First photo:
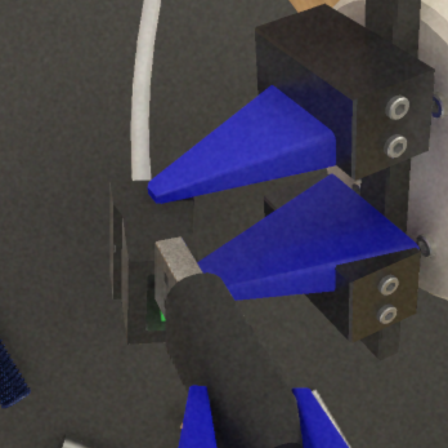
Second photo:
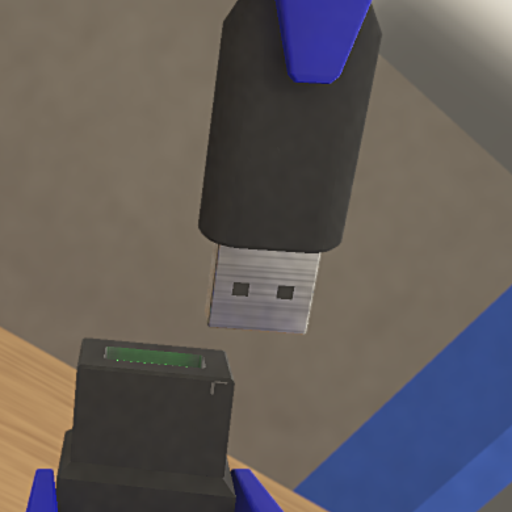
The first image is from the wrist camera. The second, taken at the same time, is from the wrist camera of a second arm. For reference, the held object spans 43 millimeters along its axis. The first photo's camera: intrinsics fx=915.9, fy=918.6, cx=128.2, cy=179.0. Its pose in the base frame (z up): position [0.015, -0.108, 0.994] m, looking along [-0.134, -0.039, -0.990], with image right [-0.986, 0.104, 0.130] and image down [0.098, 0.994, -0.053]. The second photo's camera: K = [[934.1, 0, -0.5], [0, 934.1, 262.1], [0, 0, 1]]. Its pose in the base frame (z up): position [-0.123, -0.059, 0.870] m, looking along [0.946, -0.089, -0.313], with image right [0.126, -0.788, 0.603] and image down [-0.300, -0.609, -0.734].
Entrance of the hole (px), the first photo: (161, 302)
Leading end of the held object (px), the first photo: (167, 268)
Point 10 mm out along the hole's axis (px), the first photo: (168, 342)
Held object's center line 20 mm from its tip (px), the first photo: (213, 350)
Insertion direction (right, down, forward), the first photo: [-0.09, -0.53, 0.84]
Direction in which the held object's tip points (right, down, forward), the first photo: [-0.29, -0.51, 0.81]
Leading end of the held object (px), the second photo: (254, 323)
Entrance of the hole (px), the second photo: (154, 357)
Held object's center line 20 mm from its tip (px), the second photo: (277, 173)
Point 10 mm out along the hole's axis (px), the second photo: (161, 282)
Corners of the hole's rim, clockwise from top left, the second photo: (105, 346), (203, 355), (206, 368), (104, 358)
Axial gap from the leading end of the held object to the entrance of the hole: 5.7 mm
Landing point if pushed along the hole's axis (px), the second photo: (249, 365)
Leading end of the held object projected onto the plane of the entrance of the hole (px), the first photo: (163, 247)
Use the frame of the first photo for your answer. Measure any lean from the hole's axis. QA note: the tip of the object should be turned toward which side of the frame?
Right
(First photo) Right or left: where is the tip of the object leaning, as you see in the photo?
left
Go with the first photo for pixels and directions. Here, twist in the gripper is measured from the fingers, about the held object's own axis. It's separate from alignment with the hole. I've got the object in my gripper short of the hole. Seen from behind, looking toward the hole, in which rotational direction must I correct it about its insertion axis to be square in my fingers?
Clockwise
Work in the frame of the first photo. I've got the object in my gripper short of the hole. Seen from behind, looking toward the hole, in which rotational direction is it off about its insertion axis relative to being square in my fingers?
Counter-clockwise
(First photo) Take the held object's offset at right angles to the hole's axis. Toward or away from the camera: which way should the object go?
Away from the camera
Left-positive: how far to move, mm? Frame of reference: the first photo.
2.1 mm
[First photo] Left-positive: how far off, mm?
-2.1 mm
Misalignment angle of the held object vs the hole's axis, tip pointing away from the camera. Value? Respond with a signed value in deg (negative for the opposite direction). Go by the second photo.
12
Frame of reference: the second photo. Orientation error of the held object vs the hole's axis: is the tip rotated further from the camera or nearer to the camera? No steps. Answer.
Further
